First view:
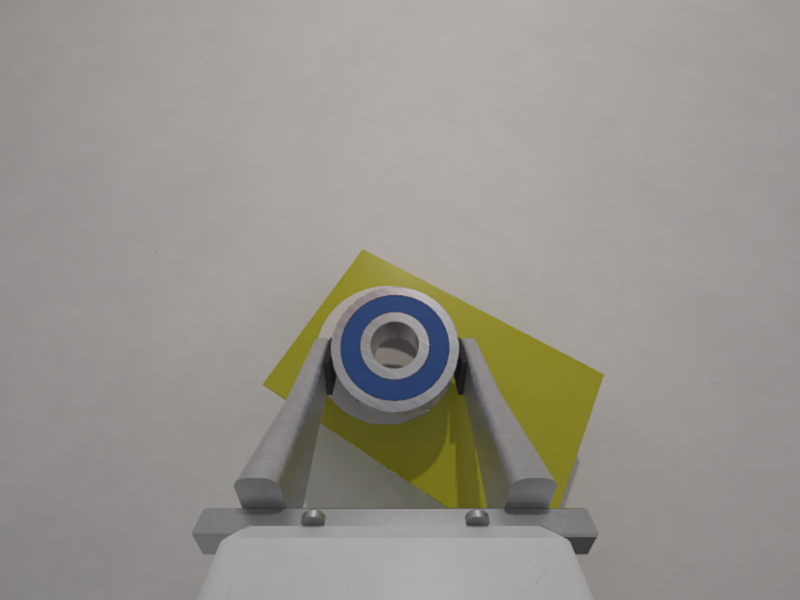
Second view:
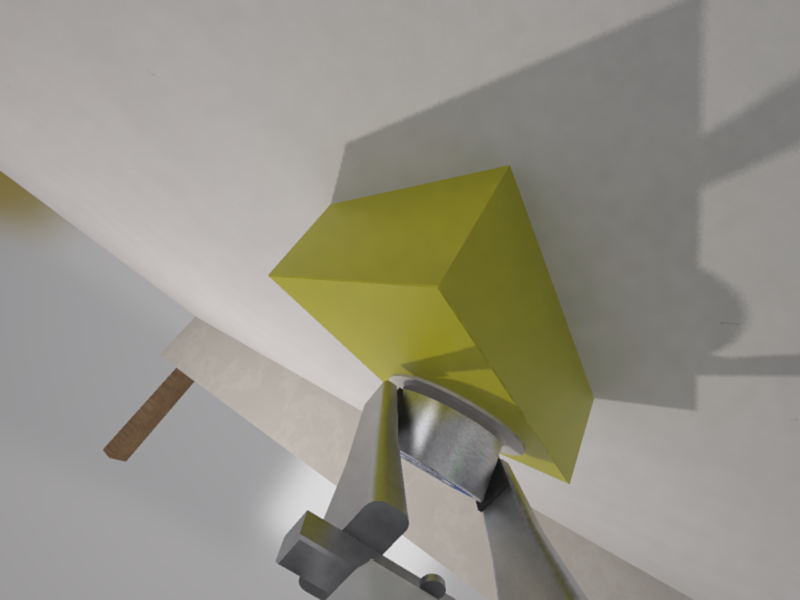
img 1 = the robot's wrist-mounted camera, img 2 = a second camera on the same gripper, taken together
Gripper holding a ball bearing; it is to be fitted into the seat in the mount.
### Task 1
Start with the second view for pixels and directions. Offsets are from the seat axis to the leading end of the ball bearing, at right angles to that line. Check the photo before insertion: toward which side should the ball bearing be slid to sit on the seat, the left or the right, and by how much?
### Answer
The right, 1.6 mm
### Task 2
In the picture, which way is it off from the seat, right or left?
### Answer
left
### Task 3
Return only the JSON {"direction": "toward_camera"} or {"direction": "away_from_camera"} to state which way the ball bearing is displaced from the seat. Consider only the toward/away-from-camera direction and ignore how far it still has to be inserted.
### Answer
{"direction": "toward_camera"}
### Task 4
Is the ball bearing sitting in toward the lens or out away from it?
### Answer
in
